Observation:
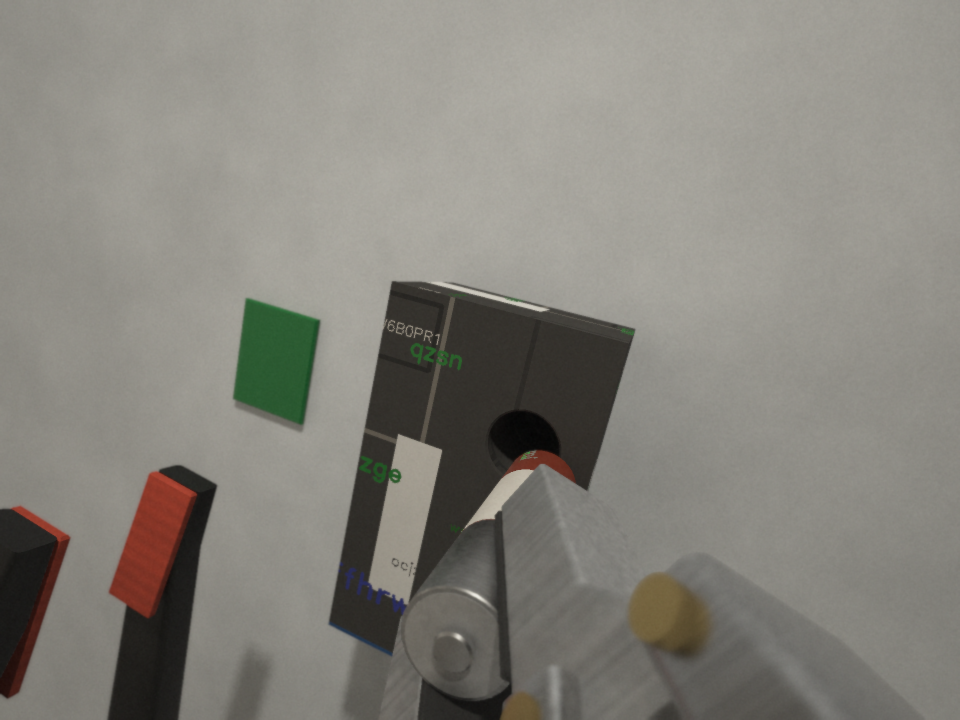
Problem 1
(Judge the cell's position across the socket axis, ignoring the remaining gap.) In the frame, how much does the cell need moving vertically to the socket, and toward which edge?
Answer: 7 mm, toward the top edge
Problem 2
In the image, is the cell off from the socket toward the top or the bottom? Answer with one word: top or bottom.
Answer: bottom
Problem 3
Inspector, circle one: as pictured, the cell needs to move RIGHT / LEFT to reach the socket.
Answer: Left
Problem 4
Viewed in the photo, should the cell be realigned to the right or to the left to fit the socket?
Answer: Left
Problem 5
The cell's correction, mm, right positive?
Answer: -4 mm
